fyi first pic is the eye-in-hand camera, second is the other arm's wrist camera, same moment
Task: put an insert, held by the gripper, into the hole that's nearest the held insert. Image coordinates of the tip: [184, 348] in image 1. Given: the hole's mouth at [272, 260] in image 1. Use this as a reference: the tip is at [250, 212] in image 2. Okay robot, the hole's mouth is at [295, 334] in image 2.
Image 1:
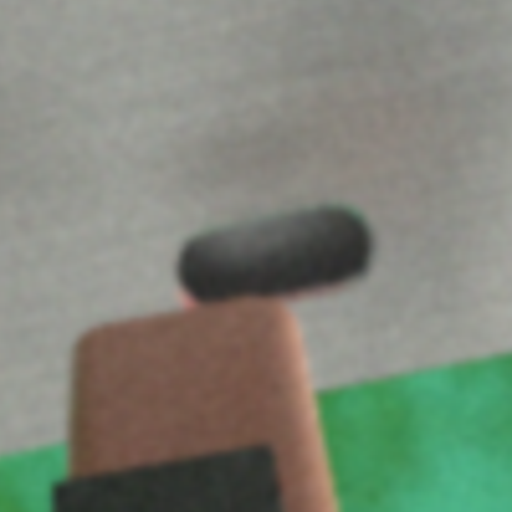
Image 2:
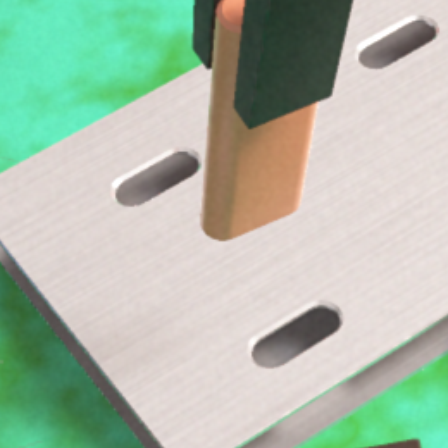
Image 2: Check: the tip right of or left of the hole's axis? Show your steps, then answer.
Tip at [250, 212], hole at [295, 334]
Gap along the axis ≈ 41.9 mm
Pushed straight in, it lands at [270, 336]
Its miss has a component of 25.0 px left
Scale that way ≈ 4.51 px/mm
Offset = 25.0 / 4.51 = 5.5 mm
Final answer: left

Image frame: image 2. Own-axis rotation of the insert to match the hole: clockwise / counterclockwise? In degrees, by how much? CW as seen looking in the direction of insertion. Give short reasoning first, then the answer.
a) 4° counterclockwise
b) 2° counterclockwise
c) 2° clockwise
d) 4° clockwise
Across its tip, its midline runs from [206, 231] to [293, 194]
Matched to the hole, that would run from [208, 233] to [291, 192]
So it's rolled about 4° clockwise
Final answer: a

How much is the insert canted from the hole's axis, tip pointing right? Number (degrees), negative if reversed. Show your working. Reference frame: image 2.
Tip at [250, 212]
20 mm back along its center line: [258, 149]
If it were straight, that would be at [239, 143]
The difference has a component of 18.2 px right
At about 5.34 px/mm, that's 18.2 / 5.34 = 3.4 mm
Its back end leans asin(3.4 / 20) = 10° that way, so its tip points left
Final answer: -10

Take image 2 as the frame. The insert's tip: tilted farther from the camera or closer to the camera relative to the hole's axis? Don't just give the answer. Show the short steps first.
If it were straight, the insert would be seen about 41° from end-on
It's seen about 36° from end-on
Its back end leans 41 - 36 = 5° closer to the camera, so its tip points farther from the camera
Final answer: farther
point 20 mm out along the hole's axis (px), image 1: [258, 306]
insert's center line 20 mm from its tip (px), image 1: [192, 442]
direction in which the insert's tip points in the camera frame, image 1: [-0.04, -0.45, 0.89]
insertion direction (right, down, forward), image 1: [0.10, -0.32, 0.94]
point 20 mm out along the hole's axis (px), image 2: [288, 278]
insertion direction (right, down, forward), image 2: [0.04, 0.50, 0.86]
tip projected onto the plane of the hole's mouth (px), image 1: [225, 244]
